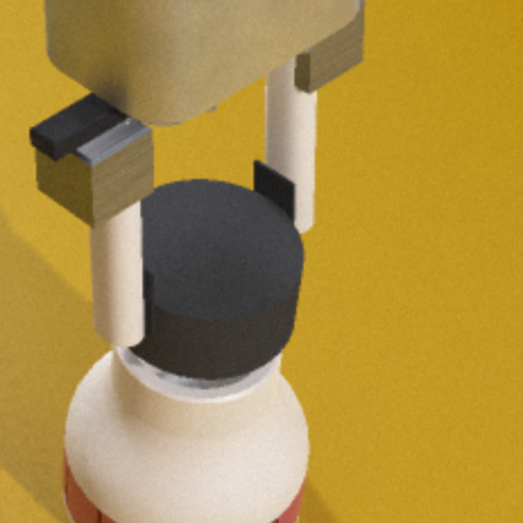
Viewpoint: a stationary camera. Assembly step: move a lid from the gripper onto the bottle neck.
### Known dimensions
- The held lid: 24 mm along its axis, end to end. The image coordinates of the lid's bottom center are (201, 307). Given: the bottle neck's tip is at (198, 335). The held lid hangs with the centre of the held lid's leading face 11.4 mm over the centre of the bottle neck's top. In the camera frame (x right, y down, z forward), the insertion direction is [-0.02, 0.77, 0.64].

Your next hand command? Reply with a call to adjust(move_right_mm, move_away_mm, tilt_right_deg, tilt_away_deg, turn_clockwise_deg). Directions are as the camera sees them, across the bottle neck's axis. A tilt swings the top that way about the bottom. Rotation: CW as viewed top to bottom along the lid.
adjust(0.1, 0.2, 0, 0, 0)

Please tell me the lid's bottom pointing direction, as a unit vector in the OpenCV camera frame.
[-0.02, 0.77, 0.64]

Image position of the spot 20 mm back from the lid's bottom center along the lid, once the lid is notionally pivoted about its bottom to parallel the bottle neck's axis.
(206, 257)

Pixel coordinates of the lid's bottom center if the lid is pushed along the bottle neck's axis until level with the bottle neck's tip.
(198, 335)
